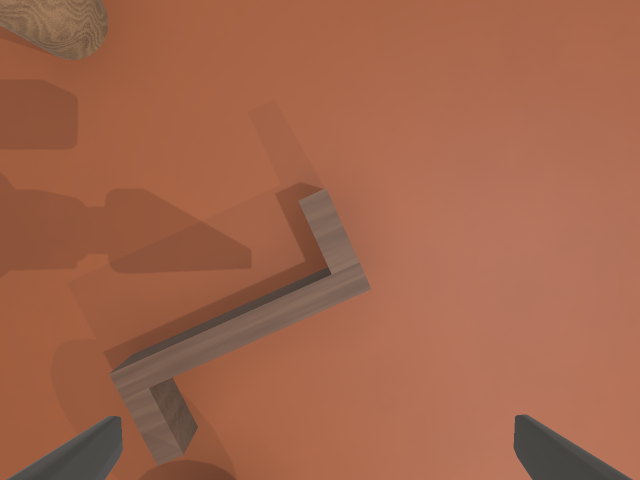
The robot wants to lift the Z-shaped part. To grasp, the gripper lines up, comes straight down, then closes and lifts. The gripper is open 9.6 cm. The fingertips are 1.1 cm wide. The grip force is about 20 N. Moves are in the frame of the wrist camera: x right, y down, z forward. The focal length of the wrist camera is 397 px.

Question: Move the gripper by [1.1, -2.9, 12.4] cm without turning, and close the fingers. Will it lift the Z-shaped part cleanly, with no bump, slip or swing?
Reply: No.

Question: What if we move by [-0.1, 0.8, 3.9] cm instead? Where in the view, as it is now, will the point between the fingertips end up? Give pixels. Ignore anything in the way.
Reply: [316, 400]

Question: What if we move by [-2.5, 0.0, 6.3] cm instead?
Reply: [256, 356]

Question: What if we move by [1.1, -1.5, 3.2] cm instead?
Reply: [353, 338]
